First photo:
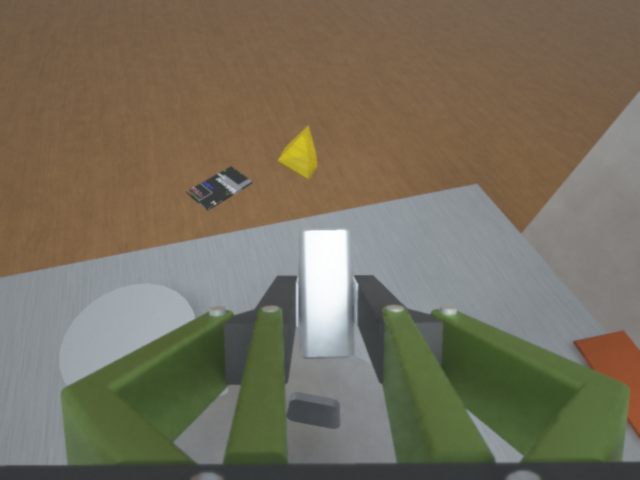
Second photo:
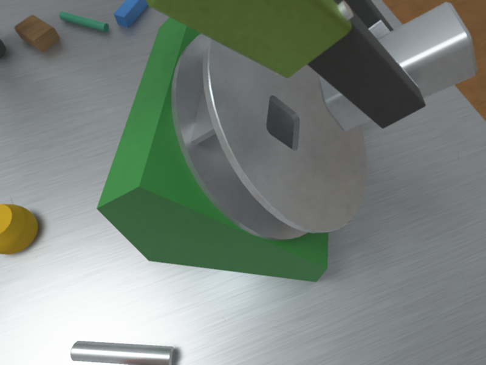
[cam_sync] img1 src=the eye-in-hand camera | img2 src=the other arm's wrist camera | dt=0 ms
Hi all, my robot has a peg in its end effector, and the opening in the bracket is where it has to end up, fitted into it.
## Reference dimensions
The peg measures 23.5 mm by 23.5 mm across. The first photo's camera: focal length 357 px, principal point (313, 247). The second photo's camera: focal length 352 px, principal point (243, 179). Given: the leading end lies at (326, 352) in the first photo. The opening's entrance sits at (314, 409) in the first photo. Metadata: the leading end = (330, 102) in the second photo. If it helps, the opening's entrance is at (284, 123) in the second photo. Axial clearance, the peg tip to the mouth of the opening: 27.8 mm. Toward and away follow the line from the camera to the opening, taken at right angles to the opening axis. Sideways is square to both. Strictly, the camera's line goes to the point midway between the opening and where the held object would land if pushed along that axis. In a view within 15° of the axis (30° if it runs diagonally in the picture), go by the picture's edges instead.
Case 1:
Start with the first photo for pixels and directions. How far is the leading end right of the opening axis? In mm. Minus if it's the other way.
1
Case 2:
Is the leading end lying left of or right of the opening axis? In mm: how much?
right, 1 mm
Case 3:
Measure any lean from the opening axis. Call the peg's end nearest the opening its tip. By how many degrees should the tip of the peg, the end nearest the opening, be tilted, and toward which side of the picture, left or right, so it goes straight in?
12° to the left
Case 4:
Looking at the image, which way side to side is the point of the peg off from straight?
Right
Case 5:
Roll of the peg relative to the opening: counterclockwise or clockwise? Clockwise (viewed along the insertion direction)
counterclockwise
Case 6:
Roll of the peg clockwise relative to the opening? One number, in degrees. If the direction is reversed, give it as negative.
-3
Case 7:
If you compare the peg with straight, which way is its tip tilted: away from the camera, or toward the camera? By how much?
Toward the camera, 10 degrees
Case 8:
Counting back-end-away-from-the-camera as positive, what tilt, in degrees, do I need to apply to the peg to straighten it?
-10 degrees
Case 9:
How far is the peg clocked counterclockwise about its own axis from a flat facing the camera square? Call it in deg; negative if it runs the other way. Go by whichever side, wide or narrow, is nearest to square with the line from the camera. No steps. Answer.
3
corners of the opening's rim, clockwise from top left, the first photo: (291, 390), (339, 399), (340, 430), (285, 420)
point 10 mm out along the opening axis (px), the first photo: (317, 389)
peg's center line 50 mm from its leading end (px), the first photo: (324, 242)
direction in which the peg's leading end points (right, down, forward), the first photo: [0.02, 1.00, -0.07]
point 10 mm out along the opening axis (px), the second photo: (299, 115)
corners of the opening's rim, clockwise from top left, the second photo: (270, 92), (300, 116), (297, 153), (265, 131)
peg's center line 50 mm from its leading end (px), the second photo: (449, 44)
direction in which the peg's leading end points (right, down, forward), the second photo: [-0.81, 0.34, 0.47]
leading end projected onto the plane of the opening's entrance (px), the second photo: (283, 124)
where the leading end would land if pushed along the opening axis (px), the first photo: (316, 409)
